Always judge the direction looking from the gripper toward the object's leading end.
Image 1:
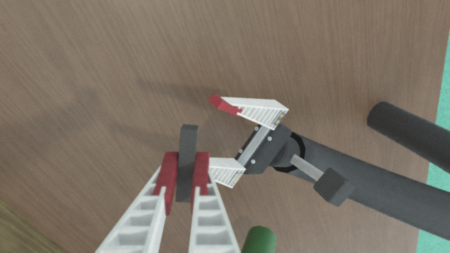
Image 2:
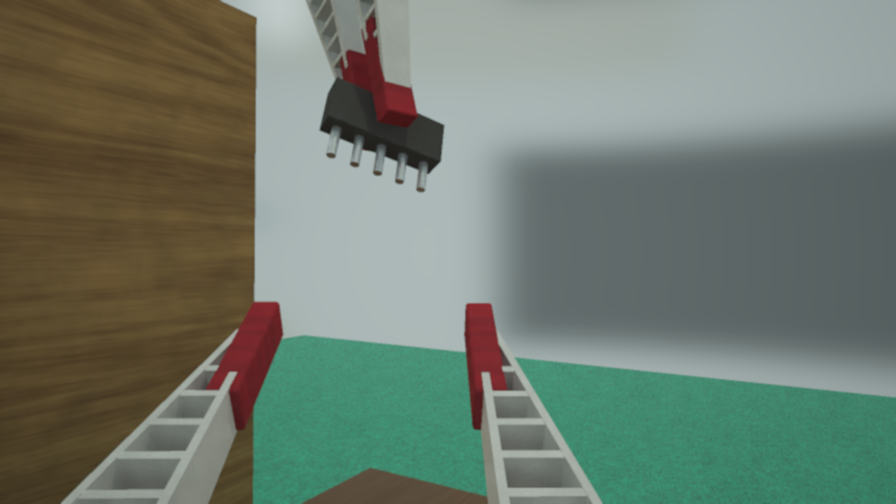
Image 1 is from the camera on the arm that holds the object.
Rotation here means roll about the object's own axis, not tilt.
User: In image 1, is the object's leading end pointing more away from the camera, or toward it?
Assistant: Away
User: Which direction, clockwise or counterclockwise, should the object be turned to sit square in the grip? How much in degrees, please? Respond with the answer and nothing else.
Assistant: Counterclockwise, 5 degrees
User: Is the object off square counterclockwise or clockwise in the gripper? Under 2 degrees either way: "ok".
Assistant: Clockwise
